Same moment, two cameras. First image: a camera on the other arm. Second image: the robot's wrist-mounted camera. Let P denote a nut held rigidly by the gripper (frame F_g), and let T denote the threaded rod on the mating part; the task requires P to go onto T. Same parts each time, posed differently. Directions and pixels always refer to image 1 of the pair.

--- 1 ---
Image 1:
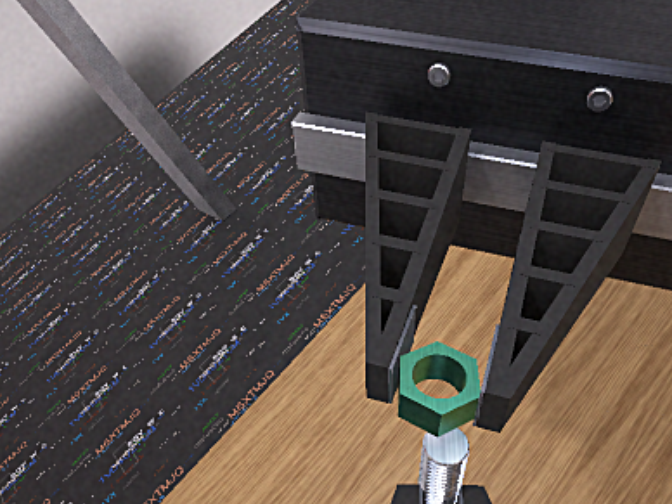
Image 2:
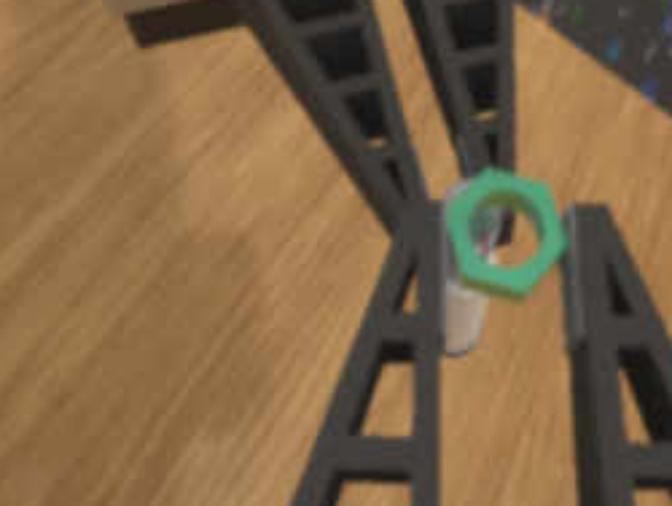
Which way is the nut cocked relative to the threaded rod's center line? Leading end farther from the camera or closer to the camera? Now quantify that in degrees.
closer, 2°
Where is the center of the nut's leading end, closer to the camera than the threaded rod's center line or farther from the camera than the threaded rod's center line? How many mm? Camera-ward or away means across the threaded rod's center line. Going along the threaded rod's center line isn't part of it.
farther, 5.9 mm
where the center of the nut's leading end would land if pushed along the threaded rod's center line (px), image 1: [433, 410]

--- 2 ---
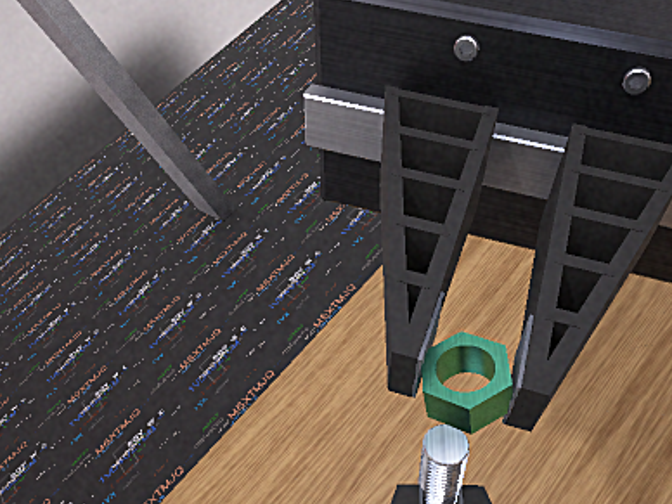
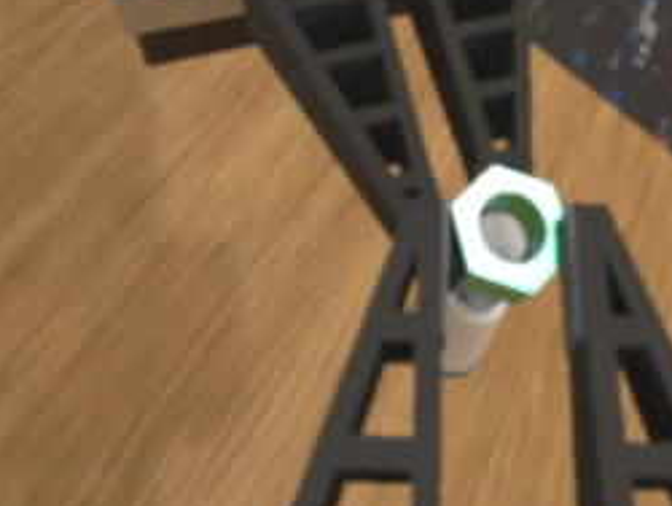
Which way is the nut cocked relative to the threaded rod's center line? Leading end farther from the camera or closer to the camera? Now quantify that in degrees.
0°
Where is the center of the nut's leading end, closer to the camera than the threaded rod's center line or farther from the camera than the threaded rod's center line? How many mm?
farther, 3.5 mm
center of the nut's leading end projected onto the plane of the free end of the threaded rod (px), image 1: [460, 428]

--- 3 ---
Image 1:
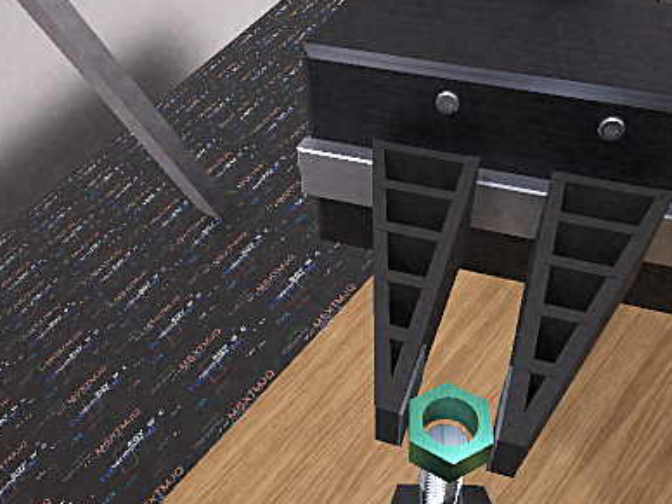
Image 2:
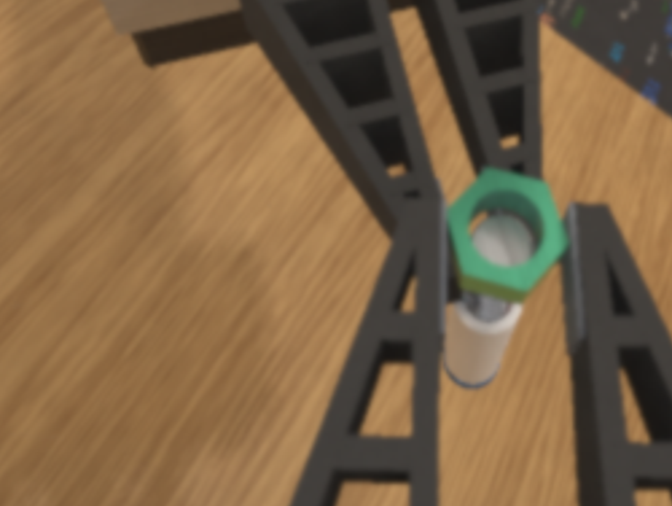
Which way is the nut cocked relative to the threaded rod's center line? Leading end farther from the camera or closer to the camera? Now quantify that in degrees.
0°
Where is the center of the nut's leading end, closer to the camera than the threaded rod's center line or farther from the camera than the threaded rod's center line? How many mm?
0.0 mm
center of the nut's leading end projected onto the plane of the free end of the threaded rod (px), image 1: [446, 443]

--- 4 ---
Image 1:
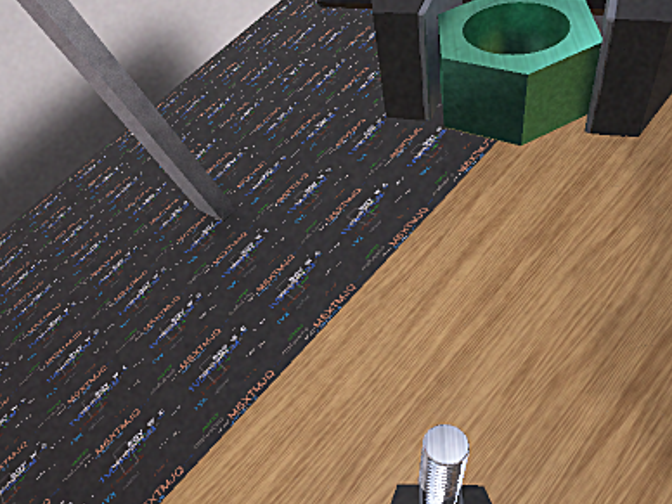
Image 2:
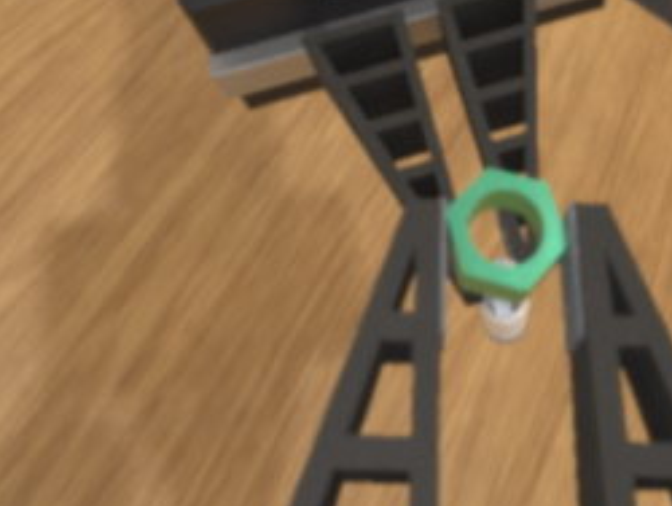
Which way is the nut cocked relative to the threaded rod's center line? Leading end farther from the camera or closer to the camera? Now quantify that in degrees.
farther, 6°
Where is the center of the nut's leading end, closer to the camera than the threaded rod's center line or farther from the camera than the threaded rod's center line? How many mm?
farther, 3.8 mm
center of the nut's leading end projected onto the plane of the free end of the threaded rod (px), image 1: [451, 424]

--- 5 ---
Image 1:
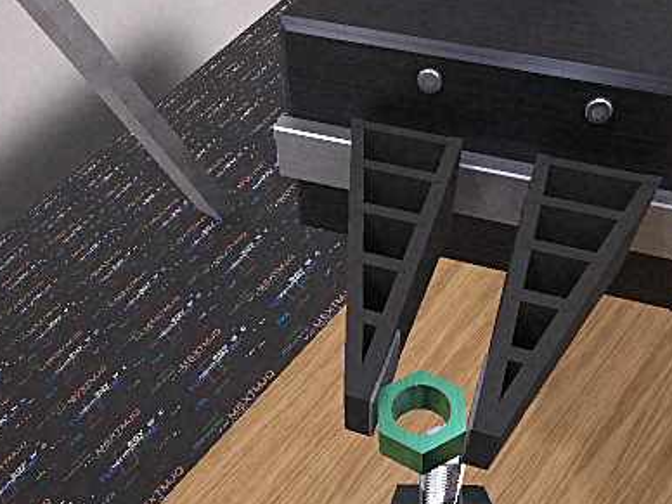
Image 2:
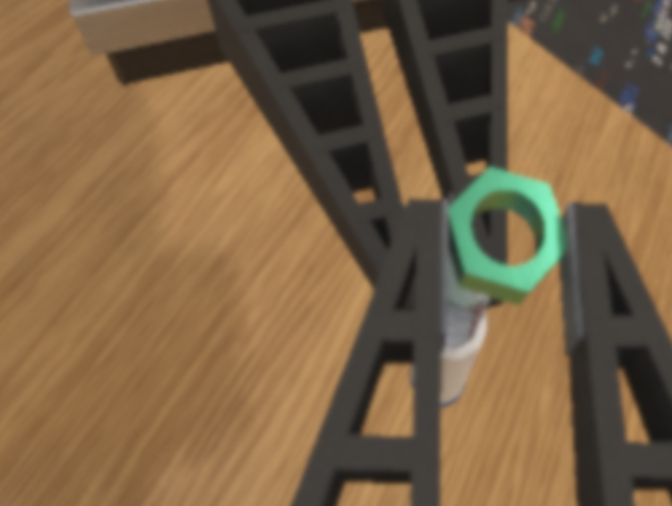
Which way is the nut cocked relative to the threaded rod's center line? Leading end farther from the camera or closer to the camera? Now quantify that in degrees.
0°
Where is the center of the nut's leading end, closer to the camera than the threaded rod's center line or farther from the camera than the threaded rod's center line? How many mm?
closer, 2.0 mm
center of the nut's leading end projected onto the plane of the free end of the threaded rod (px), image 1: [419, 449]
